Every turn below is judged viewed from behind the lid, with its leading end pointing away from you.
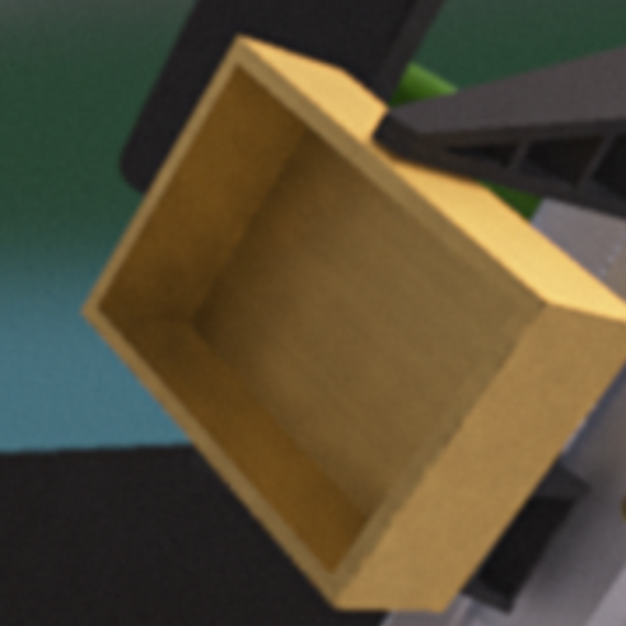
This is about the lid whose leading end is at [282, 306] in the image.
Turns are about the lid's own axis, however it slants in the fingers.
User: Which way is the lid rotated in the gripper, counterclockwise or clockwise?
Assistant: counterclockwise
